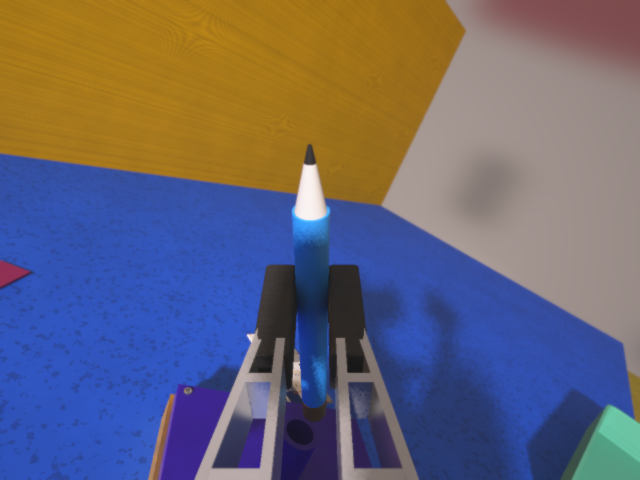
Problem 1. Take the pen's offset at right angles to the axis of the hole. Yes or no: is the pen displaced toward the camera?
Yes
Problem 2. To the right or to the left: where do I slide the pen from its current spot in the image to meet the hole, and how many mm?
To the left, 1.5 mm
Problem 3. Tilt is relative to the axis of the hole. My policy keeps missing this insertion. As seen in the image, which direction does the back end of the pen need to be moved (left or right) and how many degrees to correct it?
Right, 14 degrees
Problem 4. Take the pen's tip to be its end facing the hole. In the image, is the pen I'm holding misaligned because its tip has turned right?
Yes
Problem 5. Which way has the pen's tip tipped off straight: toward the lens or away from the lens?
Away from the lens, by 25°.
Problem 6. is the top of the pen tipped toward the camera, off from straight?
yes
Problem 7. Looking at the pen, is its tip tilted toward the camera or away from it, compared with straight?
away
